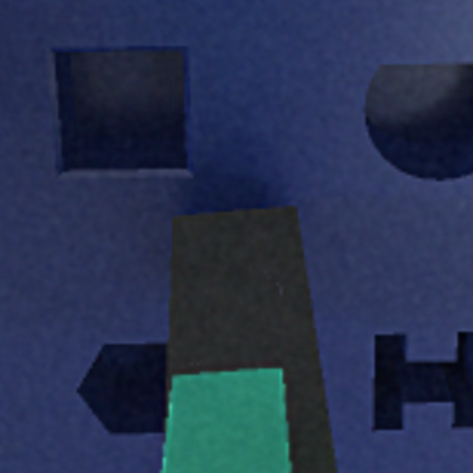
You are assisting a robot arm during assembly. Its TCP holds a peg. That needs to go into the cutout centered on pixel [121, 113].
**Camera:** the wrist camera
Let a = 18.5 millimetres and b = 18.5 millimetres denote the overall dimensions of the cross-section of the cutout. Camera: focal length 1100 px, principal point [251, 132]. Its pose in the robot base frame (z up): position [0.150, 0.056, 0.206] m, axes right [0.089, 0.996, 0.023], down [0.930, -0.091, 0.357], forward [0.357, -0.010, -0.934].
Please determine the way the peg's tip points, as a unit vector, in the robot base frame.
[-0.11, -0.01, -0.99]
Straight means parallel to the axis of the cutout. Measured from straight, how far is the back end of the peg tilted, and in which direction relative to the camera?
6°, away from the camera
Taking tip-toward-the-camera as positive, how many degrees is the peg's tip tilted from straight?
6 degrees
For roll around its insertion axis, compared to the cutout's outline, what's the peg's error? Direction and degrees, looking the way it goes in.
Counterclockwise 4°
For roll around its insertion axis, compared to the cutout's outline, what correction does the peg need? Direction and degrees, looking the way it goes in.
Clockwise 4°
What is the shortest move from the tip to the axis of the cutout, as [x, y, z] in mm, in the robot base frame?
[-24.2, -15.1, 0.0]
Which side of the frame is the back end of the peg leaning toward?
Right
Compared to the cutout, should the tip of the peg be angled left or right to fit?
Right.
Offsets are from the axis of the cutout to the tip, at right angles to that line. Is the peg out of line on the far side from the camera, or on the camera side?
On the far side from the camera, 20.8 mm.
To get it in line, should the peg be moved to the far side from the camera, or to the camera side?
To the camera side, 20.8 mm.
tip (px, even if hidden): [239, 258]
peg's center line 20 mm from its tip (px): [244, 341]
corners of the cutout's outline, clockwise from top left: [52, 54], [182, 51], [187, 170], [62, 173]
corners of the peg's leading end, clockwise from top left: [181, 218], [289, 208], [295, 296], [192, 305]
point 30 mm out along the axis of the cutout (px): [99, 198]
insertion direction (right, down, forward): [-0.02, -0.36, 0.93]
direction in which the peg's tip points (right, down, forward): [-0.04, -0.46, 0.89]
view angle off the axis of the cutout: 21°
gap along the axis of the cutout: 2.1 mm
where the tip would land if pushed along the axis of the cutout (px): [239, 252]
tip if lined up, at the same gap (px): [120, 118]
